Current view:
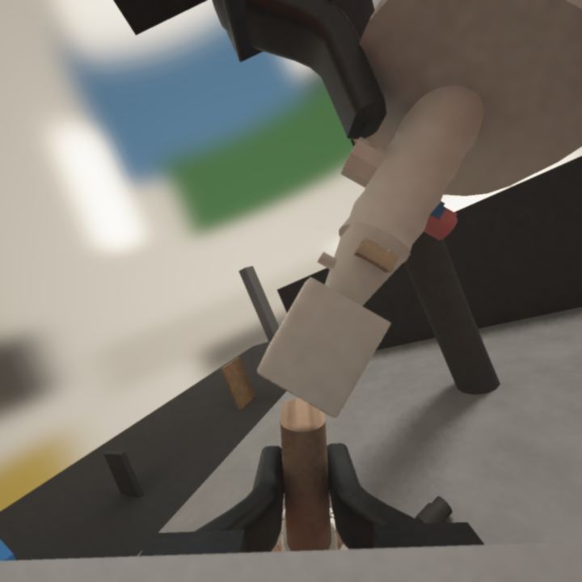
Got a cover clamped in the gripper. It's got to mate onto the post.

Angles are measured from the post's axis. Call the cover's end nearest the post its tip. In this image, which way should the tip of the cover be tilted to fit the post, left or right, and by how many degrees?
Right, 33 degrees
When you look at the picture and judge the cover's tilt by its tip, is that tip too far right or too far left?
The tip is too far left.
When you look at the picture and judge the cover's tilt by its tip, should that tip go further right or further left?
The tip should go further right.
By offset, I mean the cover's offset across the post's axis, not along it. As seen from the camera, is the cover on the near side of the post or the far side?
near
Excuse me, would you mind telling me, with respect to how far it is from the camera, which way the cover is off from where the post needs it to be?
Too near the camera
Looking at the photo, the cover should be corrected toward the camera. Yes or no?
No
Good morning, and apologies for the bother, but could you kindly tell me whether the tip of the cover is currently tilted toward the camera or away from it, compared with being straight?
Toward
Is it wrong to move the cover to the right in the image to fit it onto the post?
No
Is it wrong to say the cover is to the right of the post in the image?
Yes
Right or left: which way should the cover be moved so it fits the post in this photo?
right
